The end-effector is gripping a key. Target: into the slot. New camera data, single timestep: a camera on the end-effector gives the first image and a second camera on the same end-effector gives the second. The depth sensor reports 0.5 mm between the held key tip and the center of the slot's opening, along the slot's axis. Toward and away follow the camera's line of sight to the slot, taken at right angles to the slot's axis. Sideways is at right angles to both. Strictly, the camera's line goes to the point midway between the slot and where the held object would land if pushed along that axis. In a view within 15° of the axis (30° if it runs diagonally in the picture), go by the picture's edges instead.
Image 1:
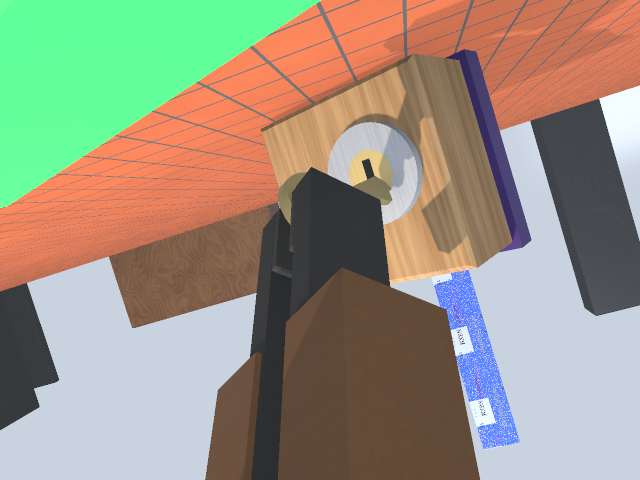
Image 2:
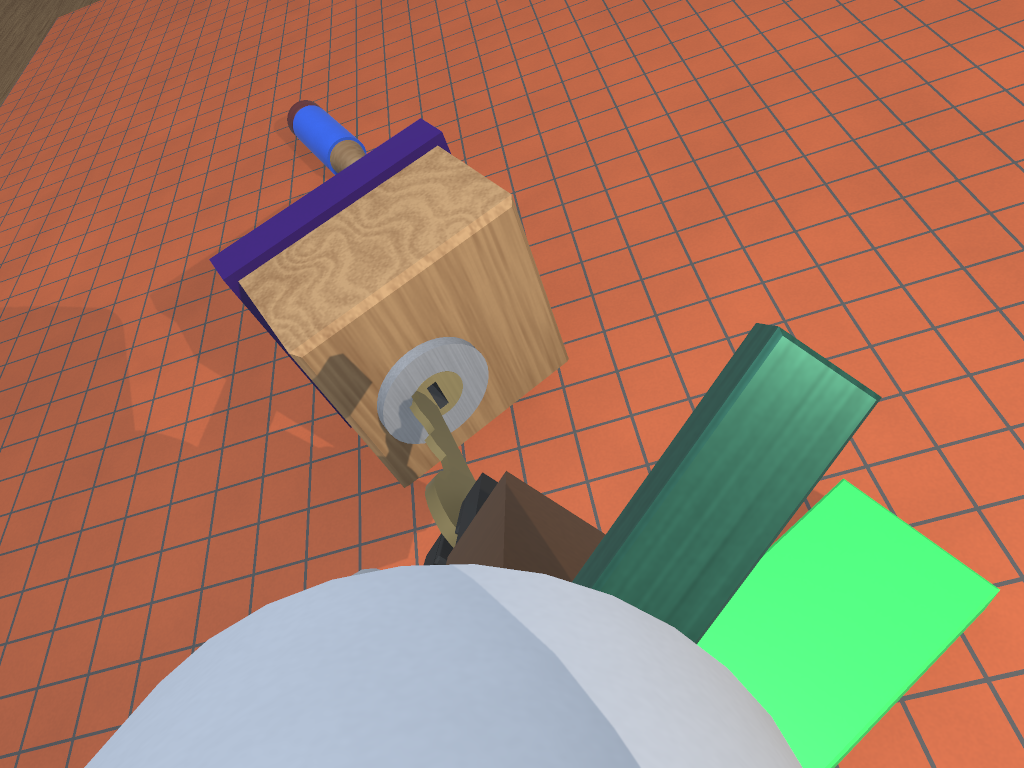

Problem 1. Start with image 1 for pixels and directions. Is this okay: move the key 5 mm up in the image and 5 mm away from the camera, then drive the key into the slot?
Not yet. Swing the key's rear end 4° up in the image and 11° away from the camera, pivoting on its tip. Roll it 25° clockwise, as seen from its rear end. Then make that move, and push it straight in.
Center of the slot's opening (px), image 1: (370, 175)
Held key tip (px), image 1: (386, 187)
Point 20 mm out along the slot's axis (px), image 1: (332, 183)
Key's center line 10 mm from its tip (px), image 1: (375, 193)
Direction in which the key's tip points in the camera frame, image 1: [0.41, -0.25, 0.88]
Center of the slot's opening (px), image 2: (438, 395)
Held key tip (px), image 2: (417, 395)
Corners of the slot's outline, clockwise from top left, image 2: (426, 388), (435, 381), (448, 402), (440, 409)
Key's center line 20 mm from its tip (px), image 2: (444, 448)
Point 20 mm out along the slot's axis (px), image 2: (480, 442)
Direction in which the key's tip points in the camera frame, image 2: [-0.39, -0.60, 0.70]
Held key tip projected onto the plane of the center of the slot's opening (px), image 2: (417, 394)
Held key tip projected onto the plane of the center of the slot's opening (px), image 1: (387, 187)
